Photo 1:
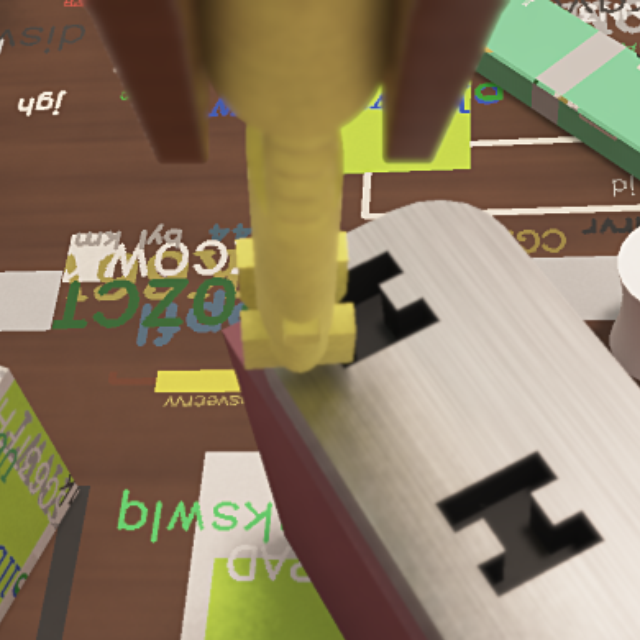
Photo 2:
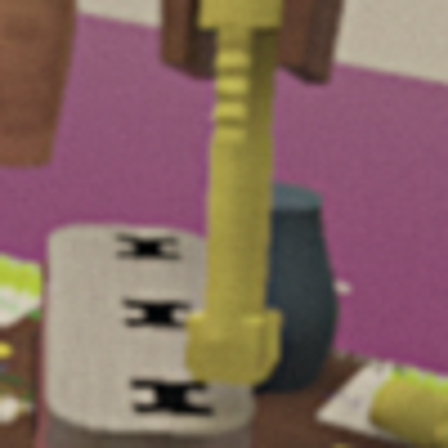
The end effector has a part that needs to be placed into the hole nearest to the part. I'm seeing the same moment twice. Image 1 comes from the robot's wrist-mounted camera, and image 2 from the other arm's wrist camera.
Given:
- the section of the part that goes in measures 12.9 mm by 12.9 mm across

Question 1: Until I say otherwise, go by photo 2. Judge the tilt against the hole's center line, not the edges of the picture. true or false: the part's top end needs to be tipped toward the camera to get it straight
true
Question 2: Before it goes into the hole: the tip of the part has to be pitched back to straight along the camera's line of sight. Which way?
Away from the lens
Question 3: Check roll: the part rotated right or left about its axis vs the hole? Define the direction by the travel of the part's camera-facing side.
left
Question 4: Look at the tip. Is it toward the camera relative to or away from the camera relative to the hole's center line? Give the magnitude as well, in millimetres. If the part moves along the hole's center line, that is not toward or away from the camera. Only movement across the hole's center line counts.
away, 1.8 mm
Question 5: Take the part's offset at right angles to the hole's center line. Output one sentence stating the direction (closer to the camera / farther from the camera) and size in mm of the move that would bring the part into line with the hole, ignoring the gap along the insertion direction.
Move it 1.8 mm closer to the camera.
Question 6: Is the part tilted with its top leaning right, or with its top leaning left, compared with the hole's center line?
left
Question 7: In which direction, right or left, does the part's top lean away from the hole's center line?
left
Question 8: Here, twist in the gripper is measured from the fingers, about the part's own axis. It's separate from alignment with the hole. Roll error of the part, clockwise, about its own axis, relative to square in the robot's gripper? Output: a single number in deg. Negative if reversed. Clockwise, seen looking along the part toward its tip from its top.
-4
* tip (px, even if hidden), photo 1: (294,326)
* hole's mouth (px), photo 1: (366,308)
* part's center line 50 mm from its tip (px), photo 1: (294,70)
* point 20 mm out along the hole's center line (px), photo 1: (352,198)
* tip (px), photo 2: (230,378)
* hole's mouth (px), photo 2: (171,397)
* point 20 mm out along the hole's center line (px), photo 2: (180,286)
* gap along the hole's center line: 3.8 mm
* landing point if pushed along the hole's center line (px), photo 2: (227,398)
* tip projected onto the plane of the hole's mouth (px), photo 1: (298,344)
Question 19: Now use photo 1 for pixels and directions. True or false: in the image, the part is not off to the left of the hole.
False
